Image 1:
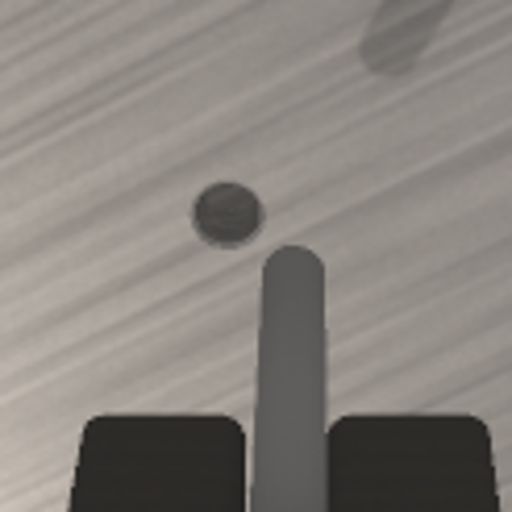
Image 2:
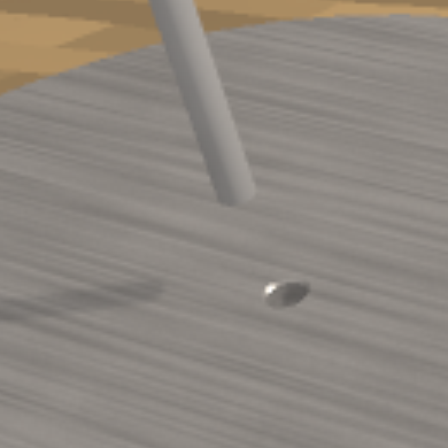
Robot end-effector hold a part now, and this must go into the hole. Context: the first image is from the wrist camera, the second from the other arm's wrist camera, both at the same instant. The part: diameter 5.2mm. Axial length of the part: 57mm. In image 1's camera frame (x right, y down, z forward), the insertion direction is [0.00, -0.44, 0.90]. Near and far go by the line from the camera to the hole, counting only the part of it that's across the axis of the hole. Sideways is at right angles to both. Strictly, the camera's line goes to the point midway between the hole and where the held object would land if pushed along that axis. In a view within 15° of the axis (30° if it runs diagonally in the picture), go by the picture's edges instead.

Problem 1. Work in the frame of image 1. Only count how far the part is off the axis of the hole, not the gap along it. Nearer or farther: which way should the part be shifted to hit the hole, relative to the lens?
Farther
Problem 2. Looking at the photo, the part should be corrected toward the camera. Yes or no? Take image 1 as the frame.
No
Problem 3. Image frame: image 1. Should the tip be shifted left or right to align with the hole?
Left
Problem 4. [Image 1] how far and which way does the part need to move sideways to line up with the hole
5.8 mm left
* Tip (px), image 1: (293, 274)
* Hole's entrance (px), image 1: (227, 215)
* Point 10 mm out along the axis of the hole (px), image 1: (223, 264)
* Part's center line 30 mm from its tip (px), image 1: (289, 462)
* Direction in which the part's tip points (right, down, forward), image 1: [0.00, -0.44, 0.90]
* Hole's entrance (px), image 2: (286, 293)
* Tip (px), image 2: (237, 194)
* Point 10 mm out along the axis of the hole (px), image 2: (265, 232)
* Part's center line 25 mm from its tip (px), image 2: (181, 31)
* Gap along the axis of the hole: 13.4 mm
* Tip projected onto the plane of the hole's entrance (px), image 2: (264, 275)
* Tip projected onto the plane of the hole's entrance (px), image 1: (295, 206)
